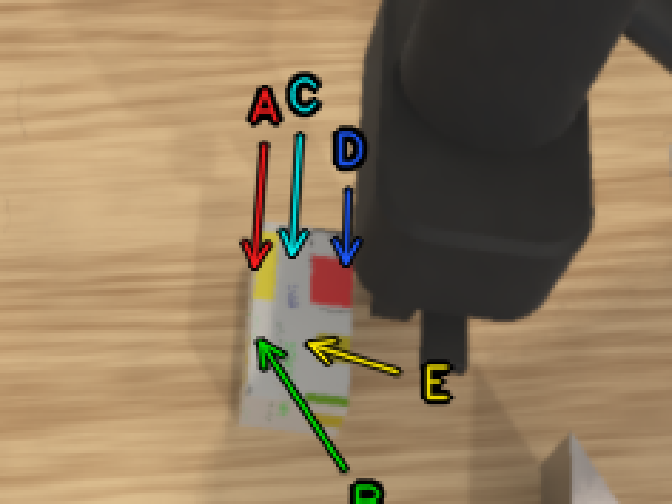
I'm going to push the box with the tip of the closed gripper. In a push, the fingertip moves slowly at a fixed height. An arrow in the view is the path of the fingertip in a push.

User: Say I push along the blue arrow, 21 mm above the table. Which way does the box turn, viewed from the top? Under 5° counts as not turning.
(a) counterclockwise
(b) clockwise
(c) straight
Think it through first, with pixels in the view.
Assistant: The push goes from (348, 190) to (345, 263).
In the view, it goes mostly down.
The center of mass is at (296, 327). Projected to the push's height, it's at (300, 316).
The push's line passes right of the center of mass.
Pushing down, right of the center of mass, turns it clockwise.
Answer: b
